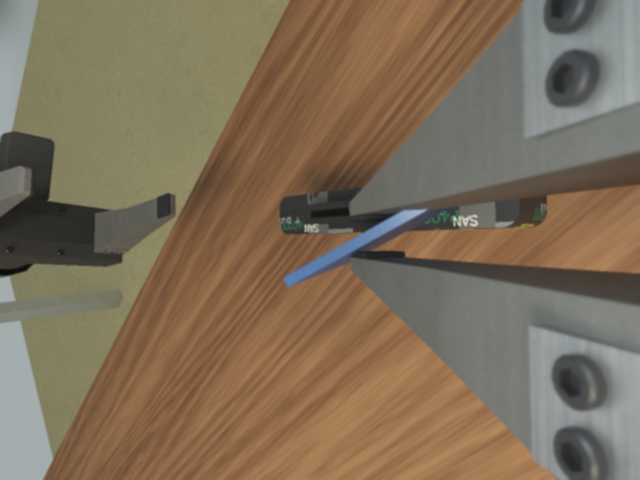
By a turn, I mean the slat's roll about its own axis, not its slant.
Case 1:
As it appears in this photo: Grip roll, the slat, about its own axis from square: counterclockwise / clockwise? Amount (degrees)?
Counterclockwise, 27°
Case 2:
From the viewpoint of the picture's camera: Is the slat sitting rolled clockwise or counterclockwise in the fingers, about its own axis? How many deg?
Counterclockwise, 27°
